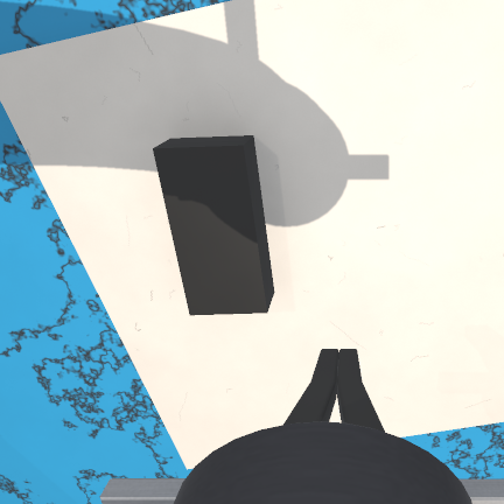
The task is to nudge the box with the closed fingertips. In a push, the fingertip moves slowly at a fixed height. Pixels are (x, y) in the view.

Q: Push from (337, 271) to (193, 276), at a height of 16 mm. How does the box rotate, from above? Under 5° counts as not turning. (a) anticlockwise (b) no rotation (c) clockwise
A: c
